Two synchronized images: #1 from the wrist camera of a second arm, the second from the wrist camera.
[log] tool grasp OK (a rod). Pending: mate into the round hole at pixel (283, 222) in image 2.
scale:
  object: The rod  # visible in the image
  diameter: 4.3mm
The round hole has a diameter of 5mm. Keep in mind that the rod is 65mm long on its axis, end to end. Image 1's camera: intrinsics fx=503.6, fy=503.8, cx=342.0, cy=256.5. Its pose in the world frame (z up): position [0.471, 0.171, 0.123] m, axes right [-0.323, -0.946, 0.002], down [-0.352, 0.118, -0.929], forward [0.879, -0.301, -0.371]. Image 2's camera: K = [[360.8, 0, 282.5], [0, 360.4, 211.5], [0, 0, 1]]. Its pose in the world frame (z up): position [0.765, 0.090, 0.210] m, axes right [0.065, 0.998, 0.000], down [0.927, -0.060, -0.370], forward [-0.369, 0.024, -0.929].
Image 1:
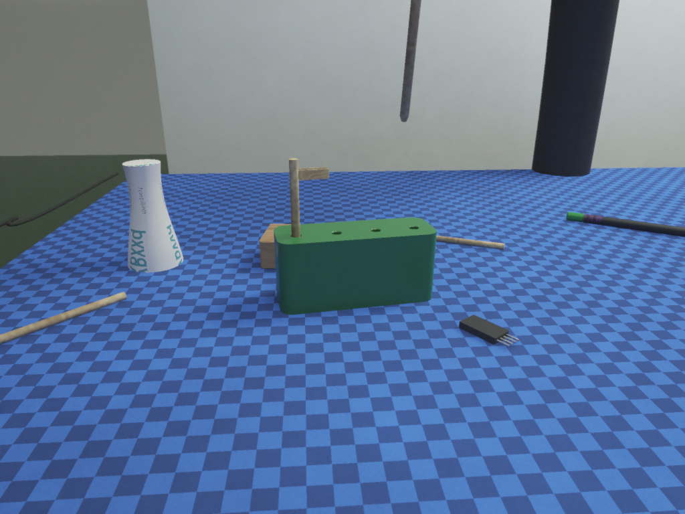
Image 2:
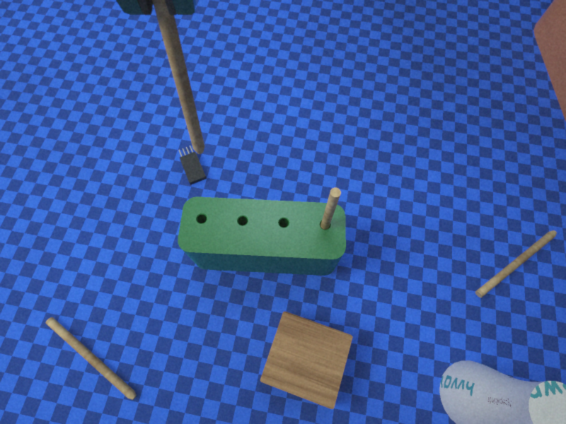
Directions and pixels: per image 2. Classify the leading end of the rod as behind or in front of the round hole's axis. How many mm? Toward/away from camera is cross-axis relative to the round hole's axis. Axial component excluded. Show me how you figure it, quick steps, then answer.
Image 2: tip at (200, 151), round hole at (283, 222)
Image 1: tip at (403, 121), round hole at (336, 232)
Let g be the gap along the axis, d the offset away from image 2's camera, and s the offset to the right in image 2
s ≈ -28.6 mm
In image 2 it looks 26.1 mm out along the axis: 0.34 g + 0.91 d + 0.22 s = 26.1
In image 1 it looks 52.7 mm out along the axis: 0.95 g - 0.29 d - 0.15 s = 52.7
Solving: g = 55.5 mm, d = 14.9 mm
So: 14.9 mm behind

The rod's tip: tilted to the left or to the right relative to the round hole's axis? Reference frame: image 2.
left

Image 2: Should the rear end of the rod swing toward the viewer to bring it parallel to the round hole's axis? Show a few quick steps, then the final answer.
Tip at (200, 151)
50 mm back along its center line: (165, 16)
If it were straight, that would be at (155, 42)
The difference has a component of 27.2 px away from the viewer
At about 2.95 px/mm, that's 27.2 / 2.95 = 9.2 mm
Its rear end leans asin(9.2 / 50) = 11° that way, so its tip points toward the viewer
So: yes
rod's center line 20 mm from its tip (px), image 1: (408, 77)
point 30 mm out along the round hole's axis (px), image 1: (336, 174)
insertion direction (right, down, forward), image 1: [0.00, 0.93, 0.37]
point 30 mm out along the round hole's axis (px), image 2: (284, 198)
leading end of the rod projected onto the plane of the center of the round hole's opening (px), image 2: (223, 208)
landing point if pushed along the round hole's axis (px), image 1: (398, 232)
